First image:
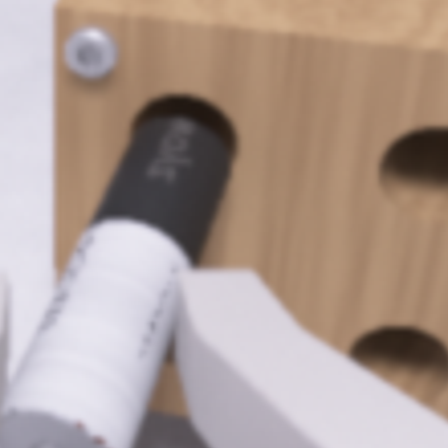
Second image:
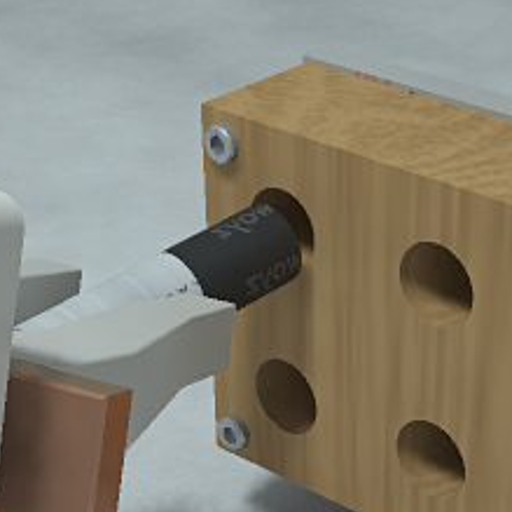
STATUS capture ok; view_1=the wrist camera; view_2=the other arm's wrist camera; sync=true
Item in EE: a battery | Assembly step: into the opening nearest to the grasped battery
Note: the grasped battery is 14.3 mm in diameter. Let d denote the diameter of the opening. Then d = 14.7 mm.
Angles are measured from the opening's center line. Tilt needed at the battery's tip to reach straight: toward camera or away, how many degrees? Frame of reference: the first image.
Away, 7°

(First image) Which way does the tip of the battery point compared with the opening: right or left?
Right

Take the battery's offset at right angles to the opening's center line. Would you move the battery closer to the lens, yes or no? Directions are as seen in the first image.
Yes

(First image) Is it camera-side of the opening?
No.
